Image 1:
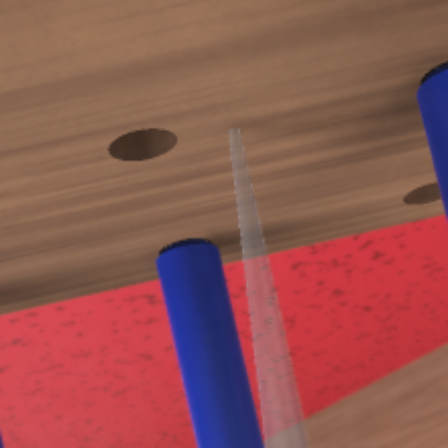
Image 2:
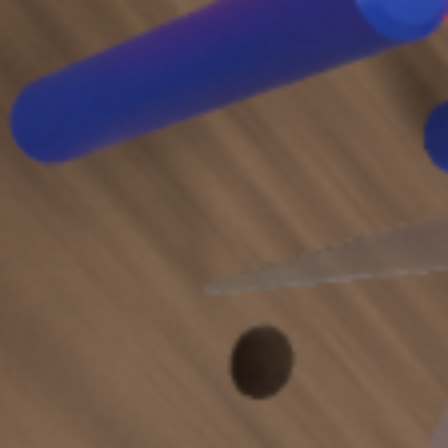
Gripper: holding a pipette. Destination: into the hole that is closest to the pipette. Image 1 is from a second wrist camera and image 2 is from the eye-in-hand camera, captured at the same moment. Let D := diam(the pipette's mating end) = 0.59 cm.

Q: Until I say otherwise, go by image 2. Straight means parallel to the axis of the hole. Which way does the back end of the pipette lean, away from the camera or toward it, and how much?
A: Away from the camera, 6 degrees.
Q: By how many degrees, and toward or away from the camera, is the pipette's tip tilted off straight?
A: 6 degrees, toward the camera.
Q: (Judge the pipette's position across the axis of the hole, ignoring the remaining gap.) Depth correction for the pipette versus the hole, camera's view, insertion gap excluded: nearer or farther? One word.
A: farther
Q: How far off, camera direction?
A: 5.3 mm too close to the camera.
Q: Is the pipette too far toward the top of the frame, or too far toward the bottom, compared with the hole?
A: Too far toward the top
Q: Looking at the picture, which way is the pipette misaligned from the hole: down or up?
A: Up
